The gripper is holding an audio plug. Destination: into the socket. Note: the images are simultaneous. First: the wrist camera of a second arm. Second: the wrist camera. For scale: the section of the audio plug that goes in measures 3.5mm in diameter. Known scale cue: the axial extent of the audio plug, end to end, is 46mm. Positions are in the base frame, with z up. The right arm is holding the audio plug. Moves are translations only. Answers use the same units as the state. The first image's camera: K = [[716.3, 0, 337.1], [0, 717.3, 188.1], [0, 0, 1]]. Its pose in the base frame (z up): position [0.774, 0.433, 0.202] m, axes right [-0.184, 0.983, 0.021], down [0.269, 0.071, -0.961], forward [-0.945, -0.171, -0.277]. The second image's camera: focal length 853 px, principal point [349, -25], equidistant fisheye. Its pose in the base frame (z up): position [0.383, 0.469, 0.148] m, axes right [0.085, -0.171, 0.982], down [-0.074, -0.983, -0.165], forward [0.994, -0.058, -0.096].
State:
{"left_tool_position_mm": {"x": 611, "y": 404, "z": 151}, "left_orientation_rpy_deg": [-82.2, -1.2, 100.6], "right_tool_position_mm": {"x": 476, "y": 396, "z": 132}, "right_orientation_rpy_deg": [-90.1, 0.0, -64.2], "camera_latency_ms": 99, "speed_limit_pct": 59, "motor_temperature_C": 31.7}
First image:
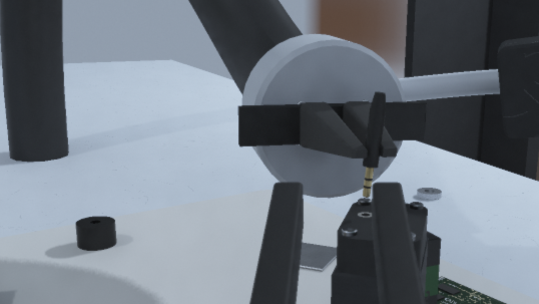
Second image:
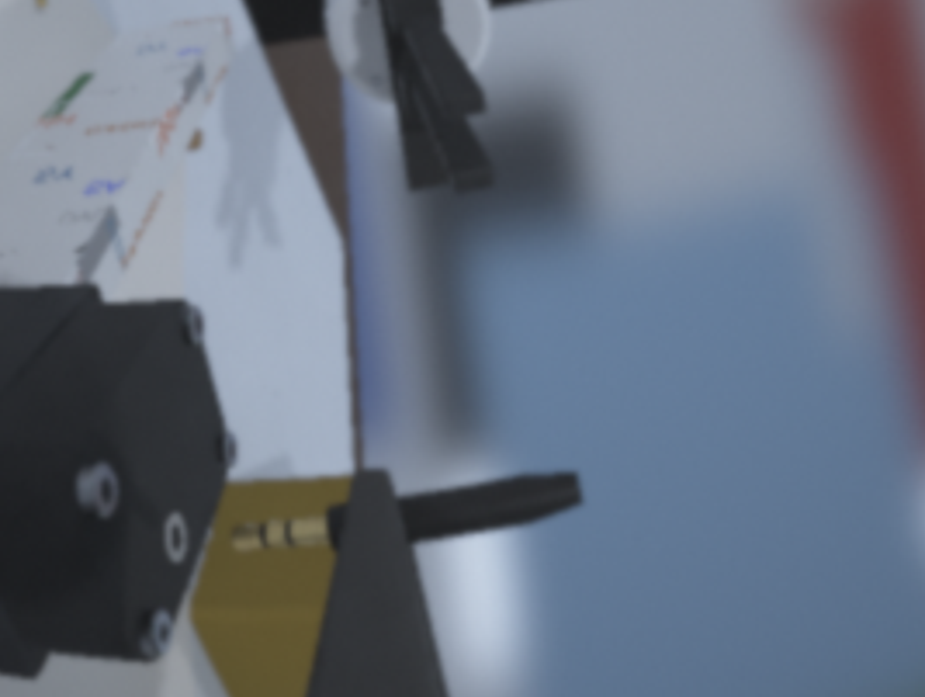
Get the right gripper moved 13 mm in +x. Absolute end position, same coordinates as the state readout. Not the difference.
{"x": 489, "y": 396, "z": 132}
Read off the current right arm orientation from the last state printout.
[-90.1, 0.0, -64.2]
